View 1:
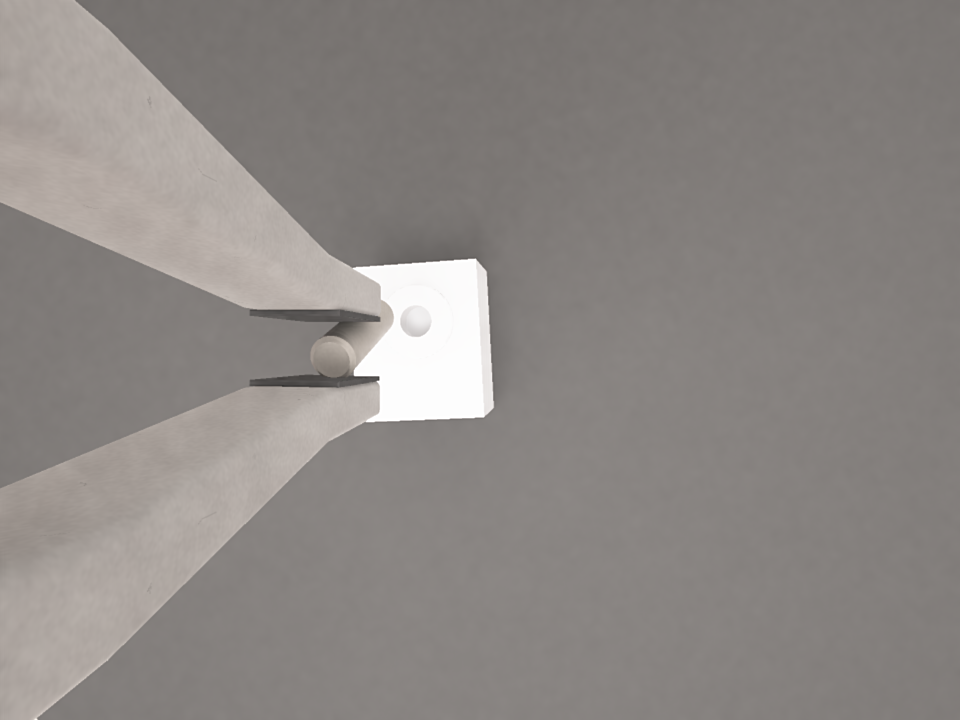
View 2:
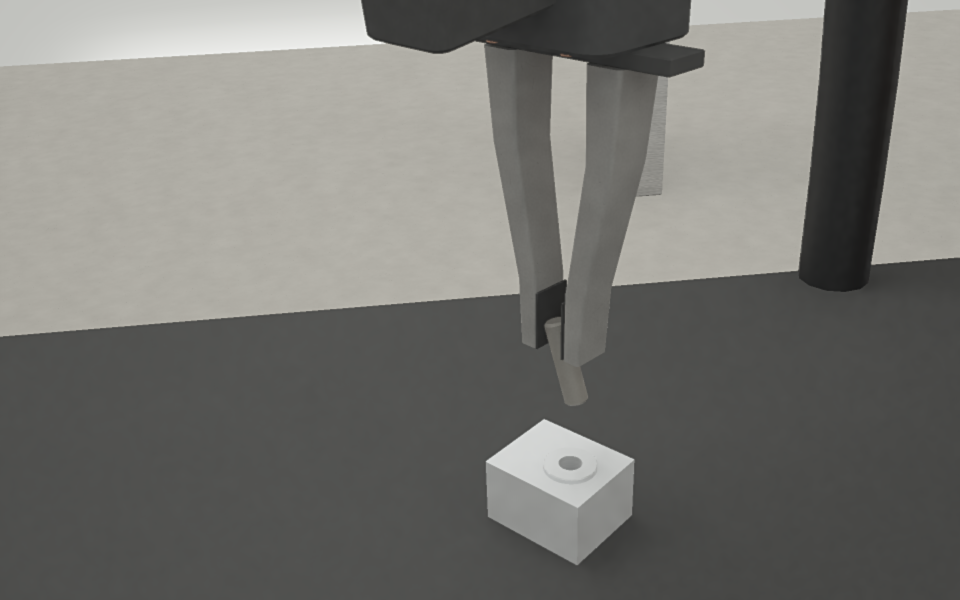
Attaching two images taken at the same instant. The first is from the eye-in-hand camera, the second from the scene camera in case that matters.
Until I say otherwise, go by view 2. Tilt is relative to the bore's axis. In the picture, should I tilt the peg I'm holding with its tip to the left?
Yes
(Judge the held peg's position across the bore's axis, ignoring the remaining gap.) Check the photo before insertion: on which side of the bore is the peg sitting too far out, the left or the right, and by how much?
The right, 2.5 mm
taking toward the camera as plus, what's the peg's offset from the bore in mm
-2.9 mm
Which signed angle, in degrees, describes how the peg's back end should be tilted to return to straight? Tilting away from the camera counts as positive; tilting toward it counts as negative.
-11°
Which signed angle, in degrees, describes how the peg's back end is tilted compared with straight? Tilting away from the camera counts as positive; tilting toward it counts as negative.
+11°
